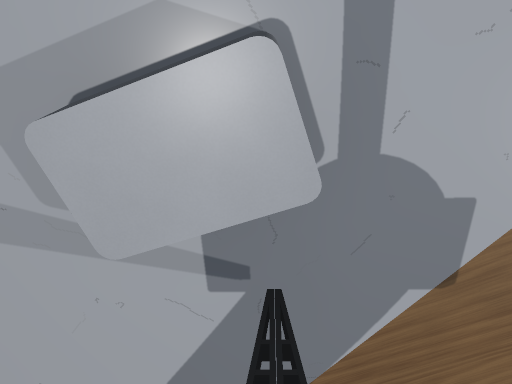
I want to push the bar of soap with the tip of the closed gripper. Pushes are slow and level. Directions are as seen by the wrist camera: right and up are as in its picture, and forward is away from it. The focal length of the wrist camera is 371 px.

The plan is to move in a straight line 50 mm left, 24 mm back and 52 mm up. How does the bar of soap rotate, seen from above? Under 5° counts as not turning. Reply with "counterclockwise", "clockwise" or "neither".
clockwise

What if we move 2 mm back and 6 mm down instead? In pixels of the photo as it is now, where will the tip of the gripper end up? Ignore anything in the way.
[274, 312]

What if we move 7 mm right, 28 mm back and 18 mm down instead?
[299, 372]

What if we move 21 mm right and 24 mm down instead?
[324, 353]

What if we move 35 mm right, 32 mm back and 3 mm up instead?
[386, 313]

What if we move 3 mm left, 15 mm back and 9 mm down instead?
[267, 330]
